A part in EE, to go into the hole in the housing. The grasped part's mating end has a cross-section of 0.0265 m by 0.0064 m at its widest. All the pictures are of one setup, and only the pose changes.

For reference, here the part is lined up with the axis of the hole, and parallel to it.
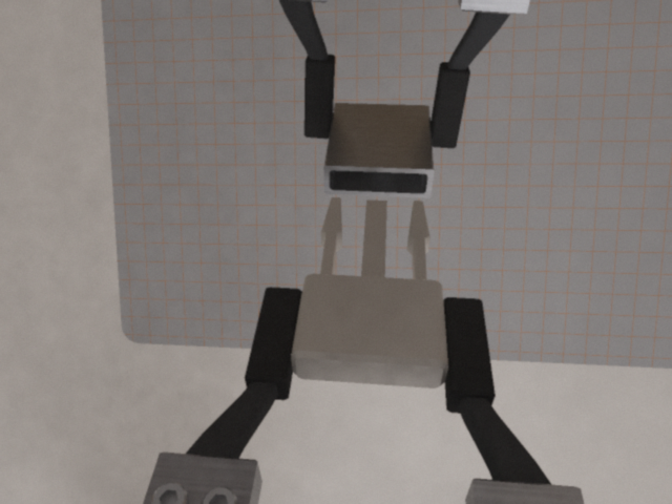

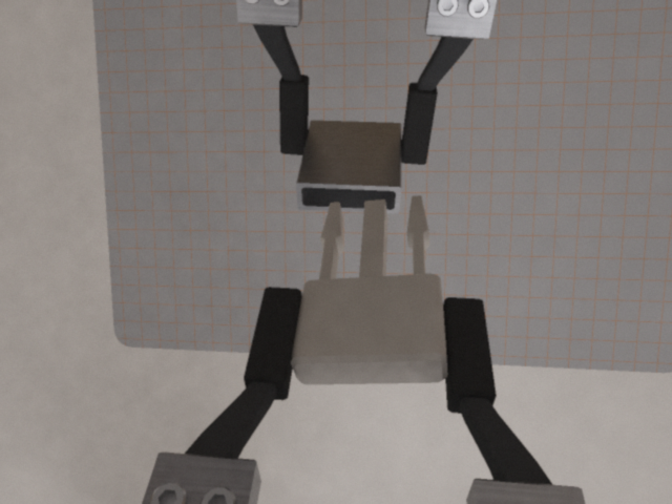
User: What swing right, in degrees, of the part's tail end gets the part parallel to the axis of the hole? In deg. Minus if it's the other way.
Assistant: 0

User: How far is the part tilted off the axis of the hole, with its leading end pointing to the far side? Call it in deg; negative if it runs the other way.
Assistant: 0

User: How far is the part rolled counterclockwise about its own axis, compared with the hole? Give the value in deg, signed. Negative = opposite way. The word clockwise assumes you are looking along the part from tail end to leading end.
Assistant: 9

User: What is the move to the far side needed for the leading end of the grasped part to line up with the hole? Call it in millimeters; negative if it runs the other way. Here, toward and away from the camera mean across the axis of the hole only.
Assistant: 7.5

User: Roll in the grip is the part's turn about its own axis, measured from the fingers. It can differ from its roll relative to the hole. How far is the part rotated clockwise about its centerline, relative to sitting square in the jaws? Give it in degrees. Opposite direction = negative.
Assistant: -9

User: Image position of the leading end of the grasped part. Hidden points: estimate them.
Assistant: (376, 208)

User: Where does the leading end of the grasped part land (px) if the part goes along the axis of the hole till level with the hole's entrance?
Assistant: (377, 179)

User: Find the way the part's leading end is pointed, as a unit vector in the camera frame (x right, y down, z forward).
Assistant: [0.10, -0.69, 0.72]

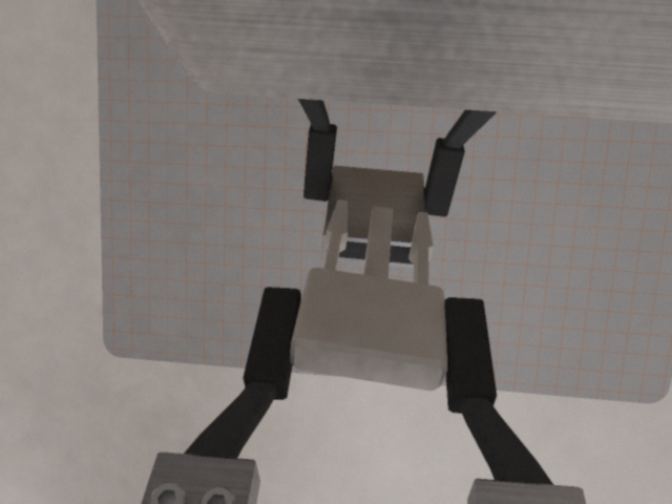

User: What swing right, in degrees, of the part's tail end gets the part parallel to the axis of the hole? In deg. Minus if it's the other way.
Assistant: 2

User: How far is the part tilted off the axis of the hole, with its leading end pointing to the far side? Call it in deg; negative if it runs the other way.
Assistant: 4

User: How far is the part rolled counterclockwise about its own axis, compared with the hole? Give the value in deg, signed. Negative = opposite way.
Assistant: -3

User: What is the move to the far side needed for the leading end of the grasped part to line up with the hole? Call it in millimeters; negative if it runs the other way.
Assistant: 16.9

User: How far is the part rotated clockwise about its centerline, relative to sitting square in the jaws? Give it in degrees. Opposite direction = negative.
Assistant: 6

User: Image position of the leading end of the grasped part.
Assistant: (381, 215)

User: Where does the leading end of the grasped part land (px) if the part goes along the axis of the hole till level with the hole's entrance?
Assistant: (381, 207)

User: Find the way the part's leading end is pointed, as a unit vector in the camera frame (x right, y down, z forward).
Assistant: [0.13, -0.63, 0.76]
